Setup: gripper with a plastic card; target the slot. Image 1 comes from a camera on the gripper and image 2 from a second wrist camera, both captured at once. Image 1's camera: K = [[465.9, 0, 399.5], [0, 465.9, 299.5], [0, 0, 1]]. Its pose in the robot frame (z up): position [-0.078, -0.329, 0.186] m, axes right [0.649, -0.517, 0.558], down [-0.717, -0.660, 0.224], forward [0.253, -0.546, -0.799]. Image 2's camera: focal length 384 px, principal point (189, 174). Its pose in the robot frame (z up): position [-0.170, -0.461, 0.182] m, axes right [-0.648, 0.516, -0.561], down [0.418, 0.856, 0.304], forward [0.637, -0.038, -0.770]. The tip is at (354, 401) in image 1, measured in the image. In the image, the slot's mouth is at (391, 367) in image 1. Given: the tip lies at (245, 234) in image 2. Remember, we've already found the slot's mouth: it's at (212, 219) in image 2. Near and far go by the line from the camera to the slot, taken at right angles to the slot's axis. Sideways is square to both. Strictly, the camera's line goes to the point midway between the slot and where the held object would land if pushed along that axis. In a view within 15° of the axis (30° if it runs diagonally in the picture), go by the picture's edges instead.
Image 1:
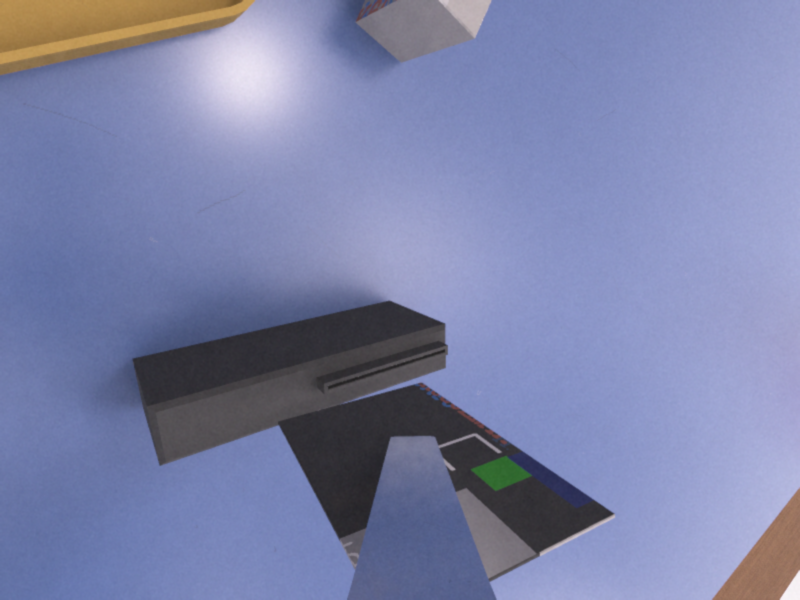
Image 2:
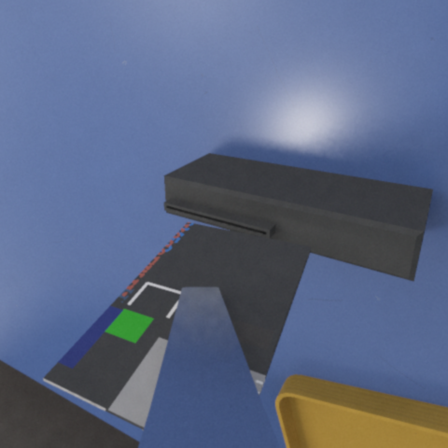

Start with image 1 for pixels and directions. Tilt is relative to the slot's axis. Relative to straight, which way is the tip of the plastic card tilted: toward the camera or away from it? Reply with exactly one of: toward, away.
away
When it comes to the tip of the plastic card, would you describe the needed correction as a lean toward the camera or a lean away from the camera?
Toward
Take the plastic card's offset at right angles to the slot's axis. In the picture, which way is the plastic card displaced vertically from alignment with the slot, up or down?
Down
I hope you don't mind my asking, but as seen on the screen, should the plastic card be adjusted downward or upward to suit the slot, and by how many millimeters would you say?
Upward, 18 mm
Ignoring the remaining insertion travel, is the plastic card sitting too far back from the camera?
No.
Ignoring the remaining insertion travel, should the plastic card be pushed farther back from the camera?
Yes.
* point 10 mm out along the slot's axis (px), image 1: (405, 377)
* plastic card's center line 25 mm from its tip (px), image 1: (383, 431)
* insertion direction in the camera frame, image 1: [-0.56, -0.22, 0.80]
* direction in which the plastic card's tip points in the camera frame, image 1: [-0.45, -0.18, 0.88]
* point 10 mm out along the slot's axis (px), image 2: (200, 228)
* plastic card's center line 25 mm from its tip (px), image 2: (222, 269)
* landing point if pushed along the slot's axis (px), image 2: (255, 224)
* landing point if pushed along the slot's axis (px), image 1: (341, 391)
